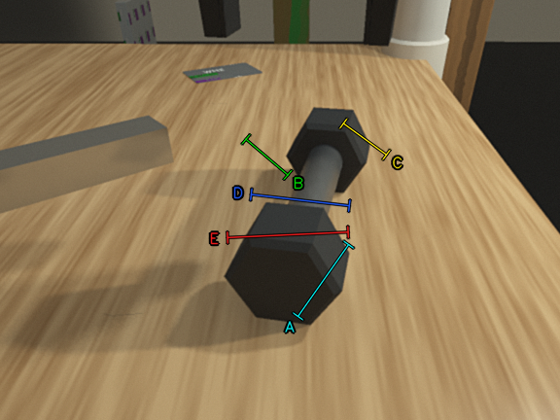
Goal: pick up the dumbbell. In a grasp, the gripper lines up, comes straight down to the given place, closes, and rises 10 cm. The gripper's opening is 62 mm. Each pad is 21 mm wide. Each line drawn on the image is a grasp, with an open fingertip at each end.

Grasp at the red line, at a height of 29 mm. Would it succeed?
No.
